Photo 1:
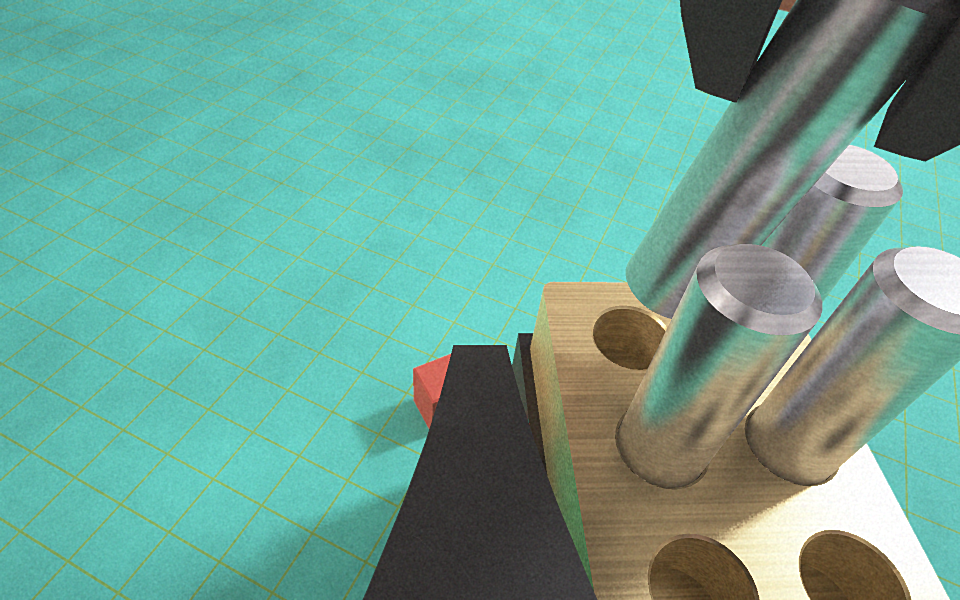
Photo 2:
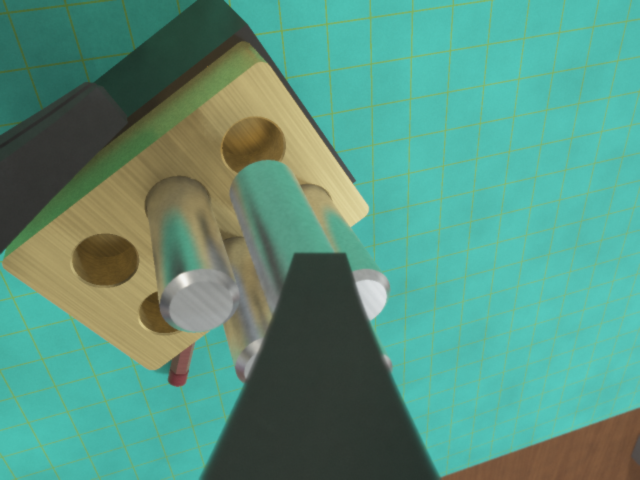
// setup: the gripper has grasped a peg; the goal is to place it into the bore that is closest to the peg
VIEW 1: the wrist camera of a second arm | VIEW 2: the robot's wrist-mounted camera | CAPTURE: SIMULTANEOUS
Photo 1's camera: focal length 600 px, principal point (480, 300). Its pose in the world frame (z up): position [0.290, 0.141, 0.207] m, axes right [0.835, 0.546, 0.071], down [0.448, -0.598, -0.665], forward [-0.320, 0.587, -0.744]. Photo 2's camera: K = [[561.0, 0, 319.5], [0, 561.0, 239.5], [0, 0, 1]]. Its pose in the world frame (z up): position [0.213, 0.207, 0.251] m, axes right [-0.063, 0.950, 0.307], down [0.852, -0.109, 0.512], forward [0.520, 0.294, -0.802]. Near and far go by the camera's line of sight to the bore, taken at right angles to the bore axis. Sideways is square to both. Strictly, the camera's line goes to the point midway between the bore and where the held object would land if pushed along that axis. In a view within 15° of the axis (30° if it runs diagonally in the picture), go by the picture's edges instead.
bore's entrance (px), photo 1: (631, 336)
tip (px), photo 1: (662, 290)
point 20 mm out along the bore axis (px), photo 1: (656, 279)
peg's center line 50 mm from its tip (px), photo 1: (816, 84)
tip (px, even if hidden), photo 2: (261, 185)
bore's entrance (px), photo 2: (253, 148)
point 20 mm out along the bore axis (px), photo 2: (269, 176)
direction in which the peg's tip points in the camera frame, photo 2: [-0.32, -0.64, 0.70]
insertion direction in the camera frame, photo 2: [-0.31, -0.51, 0.80]
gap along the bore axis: 19.9 mm
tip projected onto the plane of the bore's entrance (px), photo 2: (246, 156)
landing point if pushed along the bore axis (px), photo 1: (637, 346)
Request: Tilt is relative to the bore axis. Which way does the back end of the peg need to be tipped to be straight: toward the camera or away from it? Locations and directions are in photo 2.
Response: The back end needs to be tipped toward the camera.
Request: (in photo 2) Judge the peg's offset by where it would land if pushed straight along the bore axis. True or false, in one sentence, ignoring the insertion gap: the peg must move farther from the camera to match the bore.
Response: False, it must not move farther from the camera.
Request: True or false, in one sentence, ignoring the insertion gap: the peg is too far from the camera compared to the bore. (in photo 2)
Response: True, it is too far from the camera.
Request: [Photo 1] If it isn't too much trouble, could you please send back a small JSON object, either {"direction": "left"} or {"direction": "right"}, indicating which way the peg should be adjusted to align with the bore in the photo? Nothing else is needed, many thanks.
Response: {"direction": "left"}
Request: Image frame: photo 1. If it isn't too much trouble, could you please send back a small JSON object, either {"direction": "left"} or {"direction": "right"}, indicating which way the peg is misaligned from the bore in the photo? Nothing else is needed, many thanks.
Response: {"direction": "right"}
